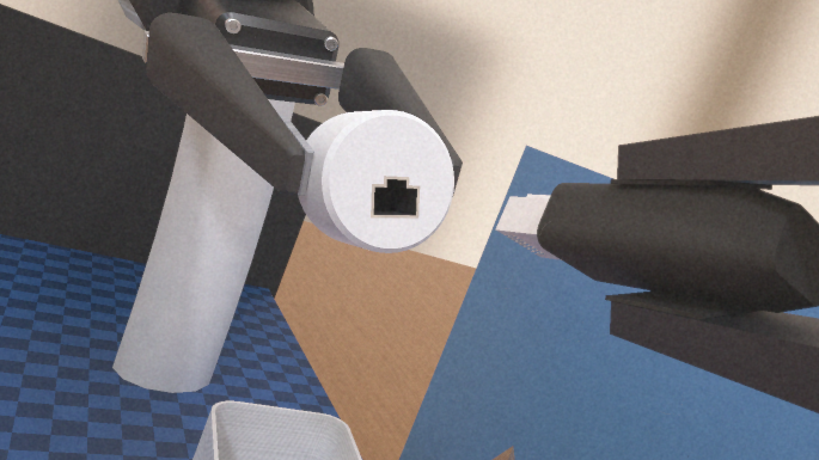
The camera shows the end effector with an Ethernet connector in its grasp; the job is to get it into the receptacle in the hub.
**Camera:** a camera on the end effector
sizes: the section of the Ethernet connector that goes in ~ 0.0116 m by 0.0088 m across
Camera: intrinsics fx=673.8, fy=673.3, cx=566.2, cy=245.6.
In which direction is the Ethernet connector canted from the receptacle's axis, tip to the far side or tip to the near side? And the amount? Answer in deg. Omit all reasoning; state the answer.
0°

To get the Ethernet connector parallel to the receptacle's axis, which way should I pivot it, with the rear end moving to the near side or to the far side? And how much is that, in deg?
0°

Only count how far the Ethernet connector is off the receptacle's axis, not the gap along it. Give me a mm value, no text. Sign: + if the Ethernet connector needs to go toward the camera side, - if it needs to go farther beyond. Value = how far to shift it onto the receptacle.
-8.9

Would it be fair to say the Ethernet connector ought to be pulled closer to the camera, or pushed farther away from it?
pushed

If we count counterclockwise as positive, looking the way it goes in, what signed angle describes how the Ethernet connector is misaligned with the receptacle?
-26°

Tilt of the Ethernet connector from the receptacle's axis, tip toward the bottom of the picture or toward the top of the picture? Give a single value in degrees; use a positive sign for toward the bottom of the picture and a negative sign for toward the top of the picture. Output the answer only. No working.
2

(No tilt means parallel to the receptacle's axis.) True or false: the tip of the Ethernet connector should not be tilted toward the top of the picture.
False

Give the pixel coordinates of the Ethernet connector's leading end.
(524, 227)

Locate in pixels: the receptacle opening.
(395, 201)

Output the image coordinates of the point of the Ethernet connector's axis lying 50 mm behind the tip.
(766, 252)

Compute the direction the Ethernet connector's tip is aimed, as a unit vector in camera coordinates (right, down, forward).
[-0.66, -0.08, 0.75]

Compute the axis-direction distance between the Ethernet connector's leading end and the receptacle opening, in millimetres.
68.4 mm

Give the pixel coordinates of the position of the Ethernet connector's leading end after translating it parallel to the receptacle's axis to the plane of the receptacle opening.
(364, 200)
